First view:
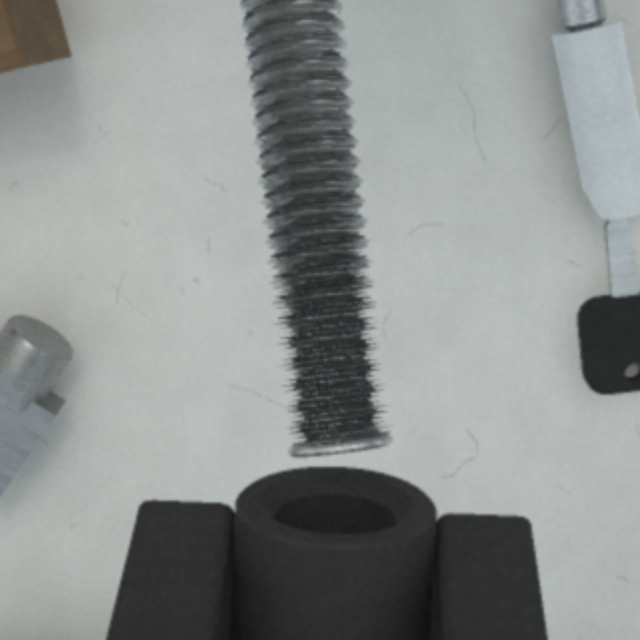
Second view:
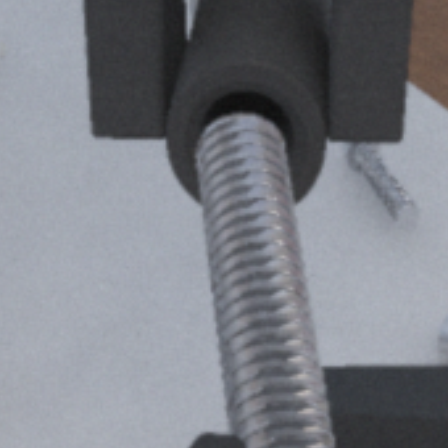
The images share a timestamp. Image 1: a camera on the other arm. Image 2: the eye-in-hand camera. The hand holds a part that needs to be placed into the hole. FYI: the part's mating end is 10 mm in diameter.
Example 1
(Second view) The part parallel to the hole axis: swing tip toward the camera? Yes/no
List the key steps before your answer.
Tip at [239, 149]
30 mm back along its center line: [271, 372]
If it were straight, that would be at [216, 306]
The difference has a component of 66.2 px away from the camera
At about 8.89 px/mm, that's 66.2 / 8.89 = 7.4 mm
Its back end leans asin(7.4 / 30) = 14° that way, so its tip points toward the camera
=> no

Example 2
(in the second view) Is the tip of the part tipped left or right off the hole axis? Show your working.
Tip at [239, 149]
30 mm back along its center line: [271, 372]
If it were straight, that would be at [216, 306]
The difference has a component of 66.1 px right
At about 10.59 px/mm, that's 66.1 / 10.59 = 6.2 mm
Its back end leans asin(6.2 / 30) = 12° that way, so its tip points left
=> left

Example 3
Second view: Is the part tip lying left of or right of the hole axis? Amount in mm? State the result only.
0.6 mm left
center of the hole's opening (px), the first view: [336, 501]
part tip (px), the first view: [341, 450]
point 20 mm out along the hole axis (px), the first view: [346, 292]
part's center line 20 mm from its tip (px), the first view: [316, 232]
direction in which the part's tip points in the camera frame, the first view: [0.12, 0.98, -0.15]
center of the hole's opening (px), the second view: [245, 147]
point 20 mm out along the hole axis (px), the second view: [232, 238]
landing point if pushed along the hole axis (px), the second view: [243, 124]
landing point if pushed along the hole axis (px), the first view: [338, 512]
